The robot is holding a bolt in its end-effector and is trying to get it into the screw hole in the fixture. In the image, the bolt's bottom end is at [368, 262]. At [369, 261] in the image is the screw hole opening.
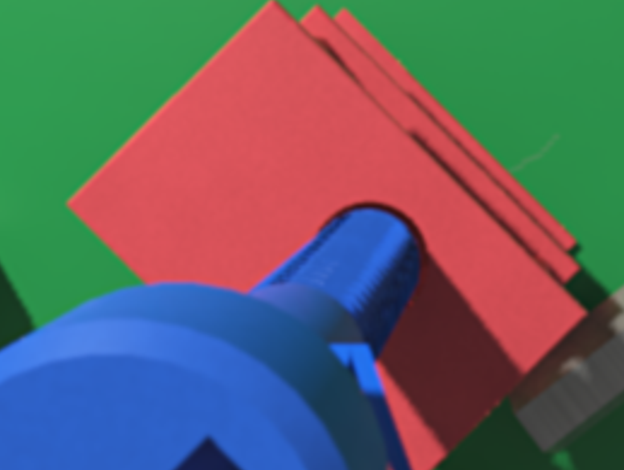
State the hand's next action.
It's lined up and straight, so push it straight in.
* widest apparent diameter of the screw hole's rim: 120 px
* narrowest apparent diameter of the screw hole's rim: 118 px
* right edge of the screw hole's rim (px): [429, 261]
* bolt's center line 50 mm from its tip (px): [267, 385]
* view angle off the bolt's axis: 17°
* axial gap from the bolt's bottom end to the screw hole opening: 1 mm
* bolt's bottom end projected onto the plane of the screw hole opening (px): [369, 260]
